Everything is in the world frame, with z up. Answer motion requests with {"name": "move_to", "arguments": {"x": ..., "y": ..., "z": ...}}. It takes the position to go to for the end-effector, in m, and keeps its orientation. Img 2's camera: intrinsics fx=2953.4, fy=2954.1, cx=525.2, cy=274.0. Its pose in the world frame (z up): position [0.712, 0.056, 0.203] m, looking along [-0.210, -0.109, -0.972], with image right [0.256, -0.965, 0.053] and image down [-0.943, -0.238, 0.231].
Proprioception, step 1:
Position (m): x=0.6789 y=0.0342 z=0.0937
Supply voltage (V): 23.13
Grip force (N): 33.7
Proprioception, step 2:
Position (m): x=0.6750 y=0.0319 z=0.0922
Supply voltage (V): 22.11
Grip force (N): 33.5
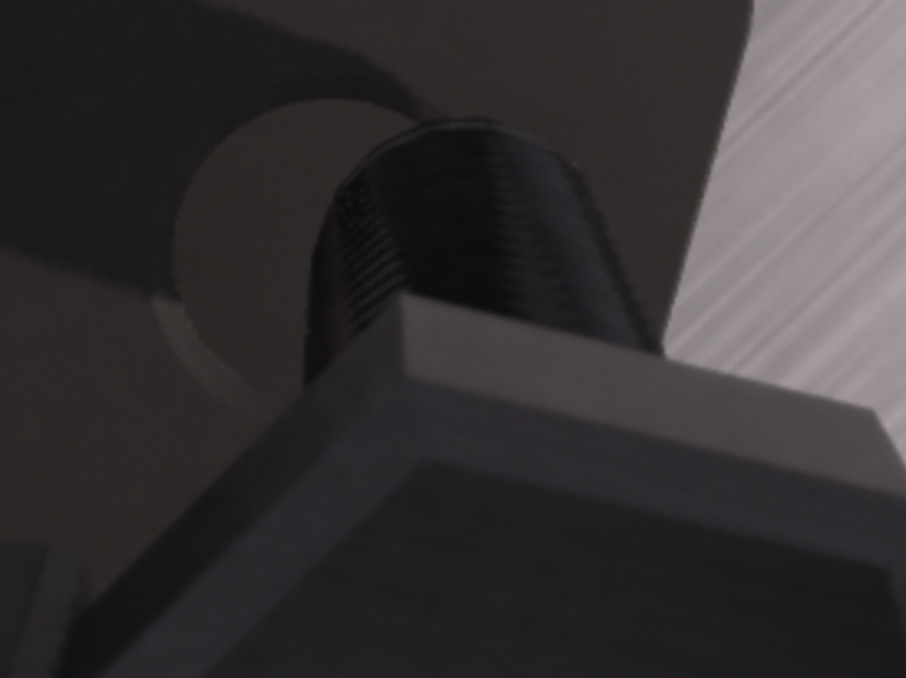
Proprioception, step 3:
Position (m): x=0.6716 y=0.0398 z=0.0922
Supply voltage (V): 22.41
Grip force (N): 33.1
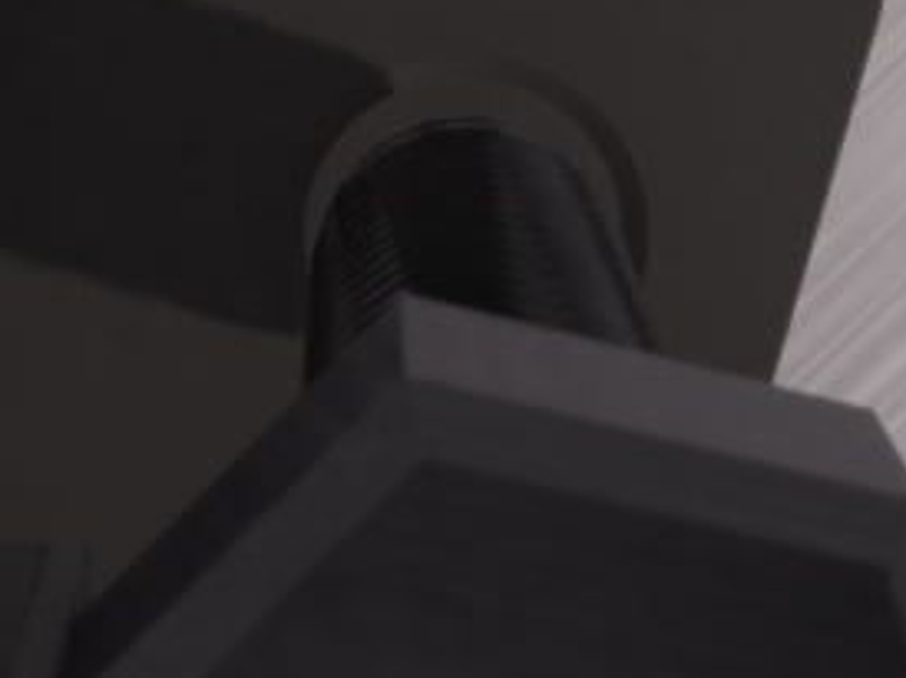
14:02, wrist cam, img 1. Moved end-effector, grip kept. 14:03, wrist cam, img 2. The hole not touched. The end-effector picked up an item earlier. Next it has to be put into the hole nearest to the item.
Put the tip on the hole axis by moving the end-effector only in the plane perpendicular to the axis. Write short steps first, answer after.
Now at x=0.6716 y=0.0398 z=0.0922
Move by x=0.0005 y=0.0001 z=0.0000
x: 0.6716 + 0.0005 = 0.6721
y: 0.0398 + 0.0001 = 0.0399
z: 0.0922 + 0.0000 = 0.0922
=> {"name": "move_to", "arguments": {"x": 0.6721, "y": 0.0399, "z": 0.0922}}
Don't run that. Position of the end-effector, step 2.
x=0.6750 y=0.0319 z=0.0922
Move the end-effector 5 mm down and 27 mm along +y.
{"name": "move_to", "arguments": {"x": 0.6716, "y": 0.0668, "z": 0.0872}}
